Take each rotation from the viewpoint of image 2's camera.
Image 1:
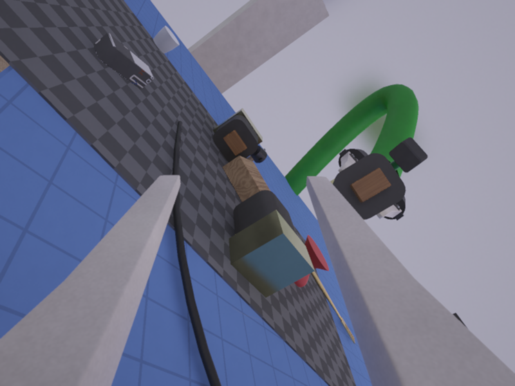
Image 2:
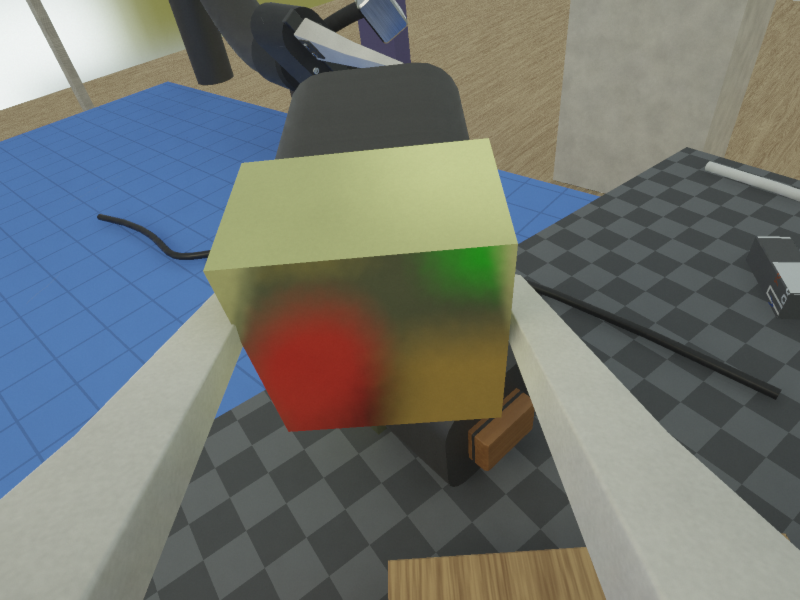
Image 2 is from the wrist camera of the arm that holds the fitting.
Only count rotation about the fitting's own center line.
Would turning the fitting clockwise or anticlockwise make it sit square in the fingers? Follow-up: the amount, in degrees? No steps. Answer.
8 degrees clockwise

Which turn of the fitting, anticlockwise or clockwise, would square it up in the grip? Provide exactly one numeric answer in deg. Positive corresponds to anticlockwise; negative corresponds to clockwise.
-8
